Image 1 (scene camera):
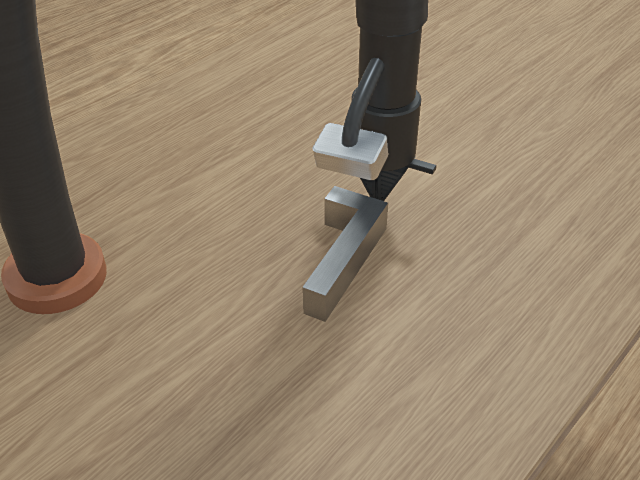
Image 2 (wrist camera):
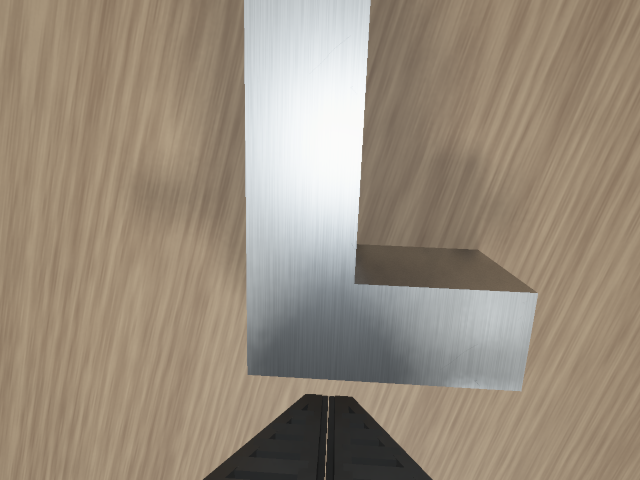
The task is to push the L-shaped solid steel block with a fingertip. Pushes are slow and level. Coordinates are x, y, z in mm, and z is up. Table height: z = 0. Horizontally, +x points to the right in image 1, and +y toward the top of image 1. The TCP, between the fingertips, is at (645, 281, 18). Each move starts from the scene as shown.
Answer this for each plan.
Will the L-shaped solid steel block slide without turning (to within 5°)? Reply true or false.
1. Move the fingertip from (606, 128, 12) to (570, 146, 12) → false
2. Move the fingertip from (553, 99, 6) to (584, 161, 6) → true
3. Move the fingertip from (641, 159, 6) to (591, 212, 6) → false
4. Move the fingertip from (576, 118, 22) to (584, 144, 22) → true
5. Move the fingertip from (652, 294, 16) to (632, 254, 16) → true
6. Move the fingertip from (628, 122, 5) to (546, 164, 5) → false
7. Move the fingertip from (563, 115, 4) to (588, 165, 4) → true
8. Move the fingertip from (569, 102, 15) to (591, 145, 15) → true
